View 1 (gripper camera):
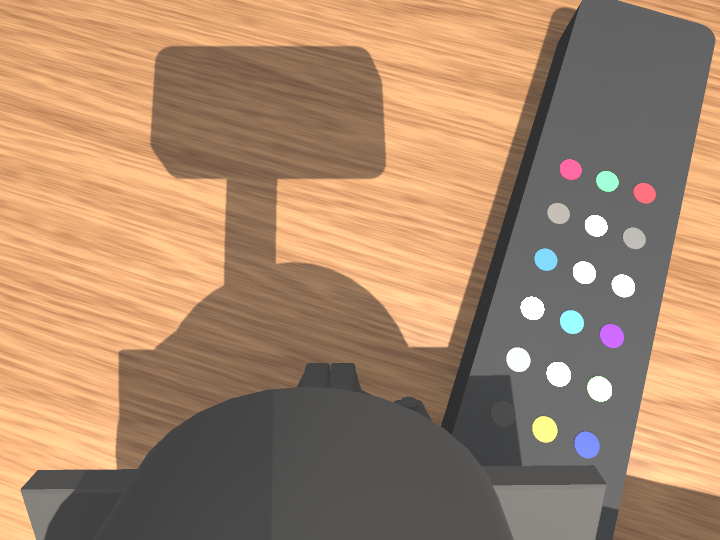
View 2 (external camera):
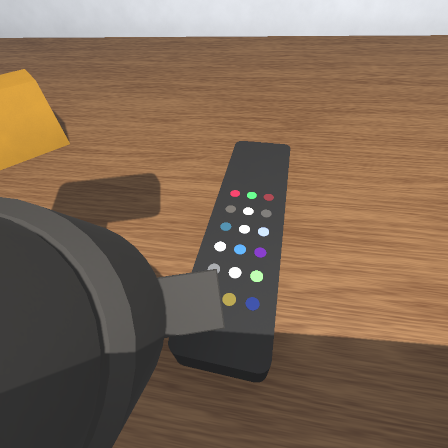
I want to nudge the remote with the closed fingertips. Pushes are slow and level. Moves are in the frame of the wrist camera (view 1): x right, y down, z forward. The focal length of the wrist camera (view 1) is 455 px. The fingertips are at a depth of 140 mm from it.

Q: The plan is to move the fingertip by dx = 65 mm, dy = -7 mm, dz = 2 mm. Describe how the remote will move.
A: It slides, and turns counterclockwise by about 25° (seen from above).
